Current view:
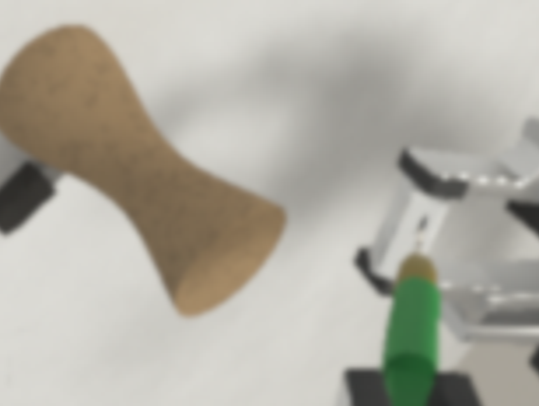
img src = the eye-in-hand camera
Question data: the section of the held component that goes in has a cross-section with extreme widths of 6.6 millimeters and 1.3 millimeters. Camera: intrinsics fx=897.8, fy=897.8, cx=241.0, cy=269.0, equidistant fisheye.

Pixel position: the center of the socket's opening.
(421, 226)
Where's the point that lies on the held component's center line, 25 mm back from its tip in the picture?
(415, 282)
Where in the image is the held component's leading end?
(418, 240)
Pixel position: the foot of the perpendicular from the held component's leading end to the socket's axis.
(433, 274)
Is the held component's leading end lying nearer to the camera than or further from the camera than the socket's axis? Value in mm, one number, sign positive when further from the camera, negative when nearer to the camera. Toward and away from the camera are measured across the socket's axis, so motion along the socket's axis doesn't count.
-11
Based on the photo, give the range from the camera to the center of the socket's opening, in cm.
27.5 cm
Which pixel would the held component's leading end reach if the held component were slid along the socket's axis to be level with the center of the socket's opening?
(408, 194)
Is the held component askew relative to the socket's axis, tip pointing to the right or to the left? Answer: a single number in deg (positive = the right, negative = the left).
7
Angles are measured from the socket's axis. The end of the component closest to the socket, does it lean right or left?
It leans right.
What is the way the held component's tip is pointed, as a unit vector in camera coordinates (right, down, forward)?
[0.21, -0.44, 0.87]
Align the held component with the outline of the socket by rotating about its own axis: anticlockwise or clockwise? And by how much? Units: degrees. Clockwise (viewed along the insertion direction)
Can't tell exactly from this view: probably between 18° clockwise and 24° anticlockwise. A closer look or another angle would help.
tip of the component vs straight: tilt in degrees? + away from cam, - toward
+5°
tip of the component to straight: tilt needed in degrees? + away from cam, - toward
-5°
